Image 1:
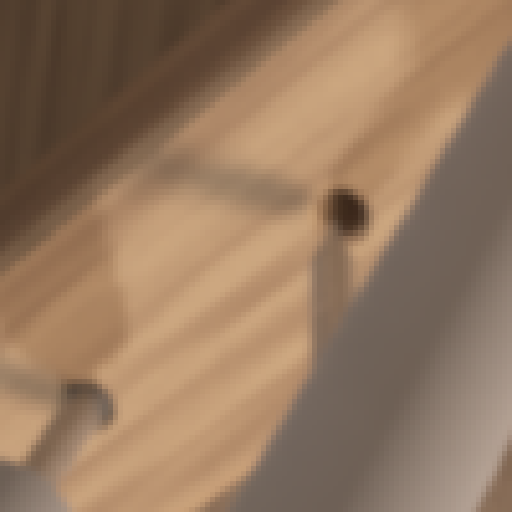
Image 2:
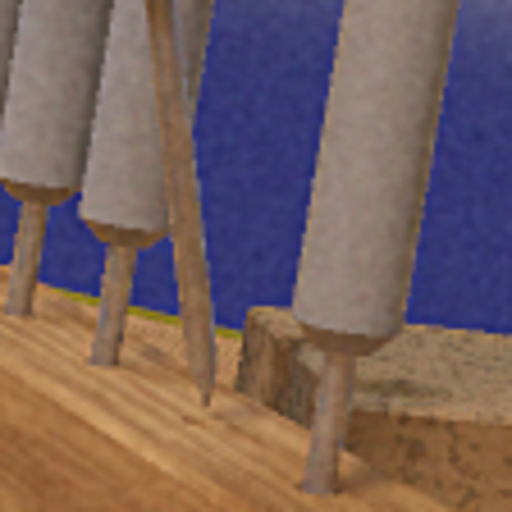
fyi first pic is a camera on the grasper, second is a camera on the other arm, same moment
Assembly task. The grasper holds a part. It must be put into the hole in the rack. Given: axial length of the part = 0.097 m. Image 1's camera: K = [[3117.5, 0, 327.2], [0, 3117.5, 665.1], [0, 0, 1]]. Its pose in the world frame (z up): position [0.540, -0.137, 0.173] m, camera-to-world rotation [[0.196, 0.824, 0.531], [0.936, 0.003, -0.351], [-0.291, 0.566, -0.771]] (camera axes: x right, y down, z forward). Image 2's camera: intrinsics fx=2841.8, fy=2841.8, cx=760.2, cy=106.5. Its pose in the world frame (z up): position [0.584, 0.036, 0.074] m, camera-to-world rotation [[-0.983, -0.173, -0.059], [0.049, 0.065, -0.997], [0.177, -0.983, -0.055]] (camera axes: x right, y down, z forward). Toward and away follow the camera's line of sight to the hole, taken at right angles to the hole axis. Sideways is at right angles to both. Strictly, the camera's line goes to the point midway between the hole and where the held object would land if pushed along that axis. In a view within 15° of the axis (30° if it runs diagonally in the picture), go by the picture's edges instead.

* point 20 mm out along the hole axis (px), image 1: (223, 398)
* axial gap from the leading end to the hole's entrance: 1 mm
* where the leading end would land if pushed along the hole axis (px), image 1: (340, 212)
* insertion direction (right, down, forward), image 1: [0.29, -0.57, 0.77]
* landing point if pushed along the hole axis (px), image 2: (204, 422)
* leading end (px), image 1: (333, 223)
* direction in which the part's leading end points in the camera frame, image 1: [0.00, -0.72, 0.69]
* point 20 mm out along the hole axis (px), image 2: (243, 182)
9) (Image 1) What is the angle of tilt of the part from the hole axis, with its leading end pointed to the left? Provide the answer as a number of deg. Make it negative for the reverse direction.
+19
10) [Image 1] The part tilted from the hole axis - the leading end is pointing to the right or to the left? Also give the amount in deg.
19° left
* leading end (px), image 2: (207, 406)
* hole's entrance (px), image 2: (202, 421)
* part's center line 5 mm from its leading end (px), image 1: (333, 282)
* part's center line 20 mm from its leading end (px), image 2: (181, 176)
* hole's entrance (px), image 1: (339, 215)
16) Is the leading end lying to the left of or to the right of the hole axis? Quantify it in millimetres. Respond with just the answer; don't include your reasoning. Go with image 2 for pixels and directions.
0 mm
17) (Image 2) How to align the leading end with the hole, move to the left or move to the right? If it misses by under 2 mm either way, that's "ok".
ok
